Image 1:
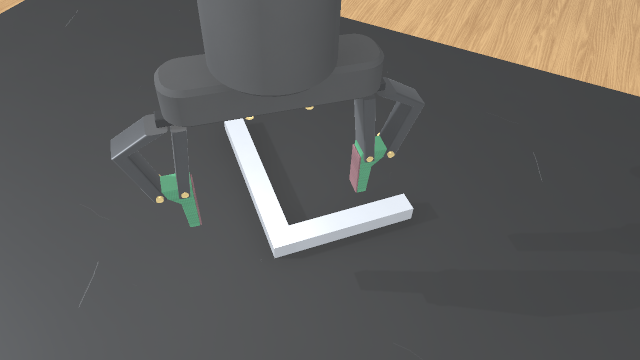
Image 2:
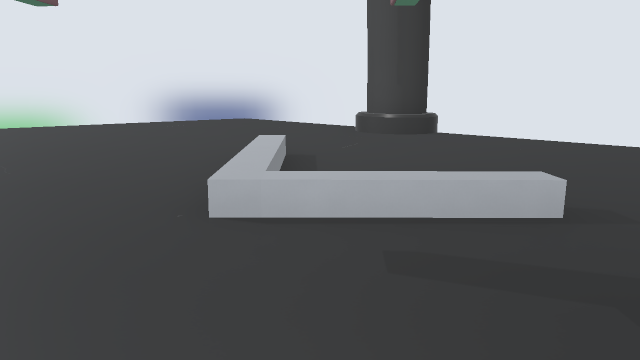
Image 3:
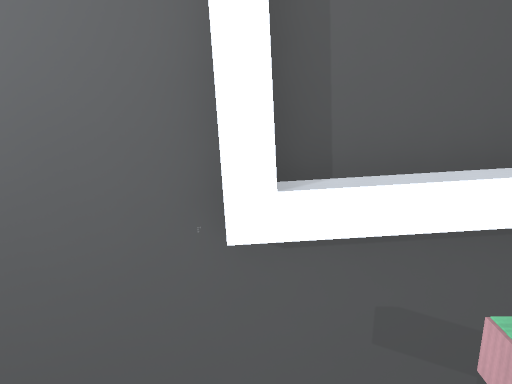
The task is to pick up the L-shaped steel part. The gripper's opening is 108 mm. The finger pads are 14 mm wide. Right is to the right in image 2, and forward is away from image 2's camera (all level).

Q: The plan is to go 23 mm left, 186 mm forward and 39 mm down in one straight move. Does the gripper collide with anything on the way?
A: No.
